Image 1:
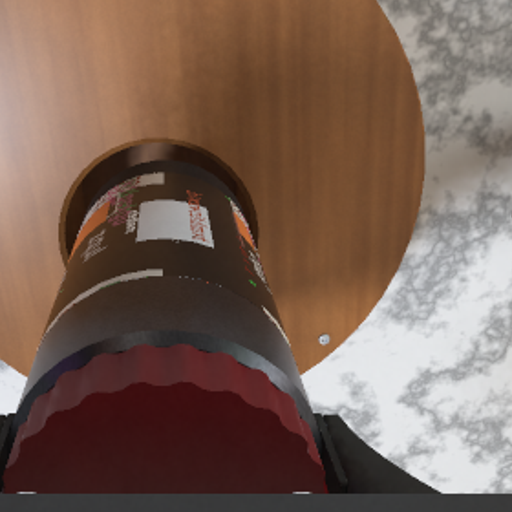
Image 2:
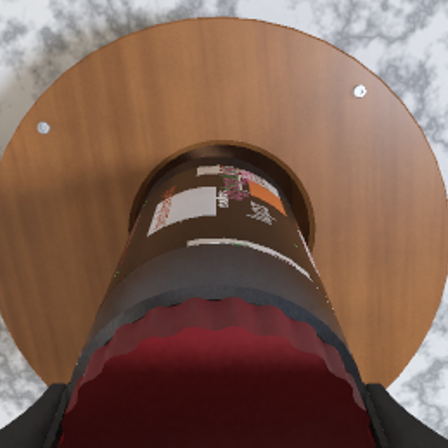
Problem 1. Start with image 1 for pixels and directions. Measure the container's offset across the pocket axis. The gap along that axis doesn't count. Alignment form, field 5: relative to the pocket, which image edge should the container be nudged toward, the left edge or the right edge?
Left edge

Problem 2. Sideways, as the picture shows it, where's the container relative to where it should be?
Too far right

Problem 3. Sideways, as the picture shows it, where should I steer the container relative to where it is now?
Further left
